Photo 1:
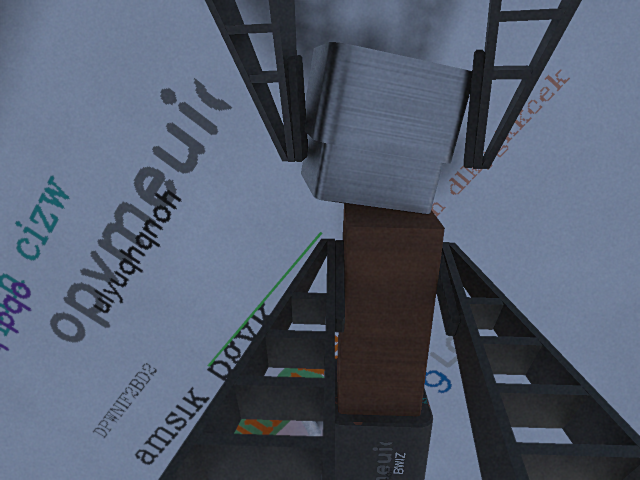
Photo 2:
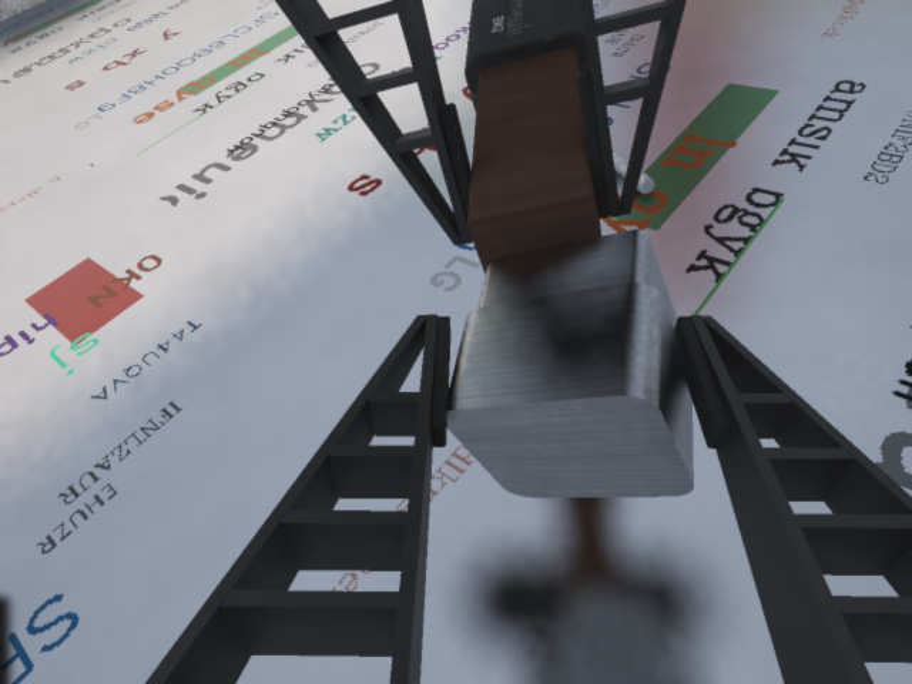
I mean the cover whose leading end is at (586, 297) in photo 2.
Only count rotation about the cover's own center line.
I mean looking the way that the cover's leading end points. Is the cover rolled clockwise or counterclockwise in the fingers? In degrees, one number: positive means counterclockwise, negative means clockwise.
26
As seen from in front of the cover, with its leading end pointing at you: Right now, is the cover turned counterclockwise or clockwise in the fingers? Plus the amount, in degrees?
Clockwise, 26°
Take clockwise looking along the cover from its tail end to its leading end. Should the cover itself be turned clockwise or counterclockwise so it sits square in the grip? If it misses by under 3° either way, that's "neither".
Clockwise
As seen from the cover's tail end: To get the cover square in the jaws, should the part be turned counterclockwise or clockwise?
Clockwise
